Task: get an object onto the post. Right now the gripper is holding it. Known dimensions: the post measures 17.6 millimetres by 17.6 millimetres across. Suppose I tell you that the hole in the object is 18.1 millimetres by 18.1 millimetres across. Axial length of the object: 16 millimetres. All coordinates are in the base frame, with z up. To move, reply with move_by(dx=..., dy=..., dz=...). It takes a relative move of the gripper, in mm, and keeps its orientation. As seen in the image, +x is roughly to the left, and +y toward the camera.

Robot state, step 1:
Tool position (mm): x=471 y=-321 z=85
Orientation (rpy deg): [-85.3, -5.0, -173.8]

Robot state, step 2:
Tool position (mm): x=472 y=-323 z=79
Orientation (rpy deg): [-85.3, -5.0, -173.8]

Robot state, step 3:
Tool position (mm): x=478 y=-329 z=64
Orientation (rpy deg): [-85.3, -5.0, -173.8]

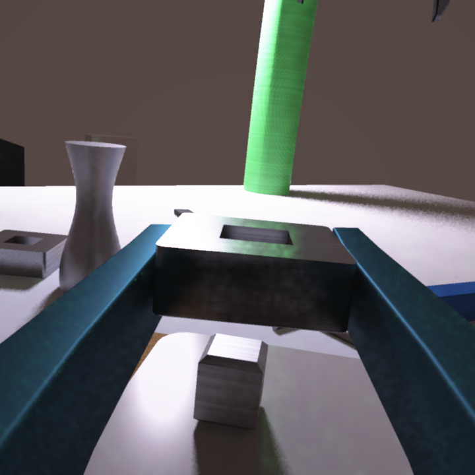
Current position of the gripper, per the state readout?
x=478 y=-329 z=64
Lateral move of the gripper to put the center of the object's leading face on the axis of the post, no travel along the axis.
move_by(dx=3, dy=-3, dz=0)
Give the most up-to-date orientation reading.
[-85.3, -5.0, -173.8]
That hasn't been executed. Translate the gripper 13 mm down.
move_by(dx=0, dy=0, dz=-13)
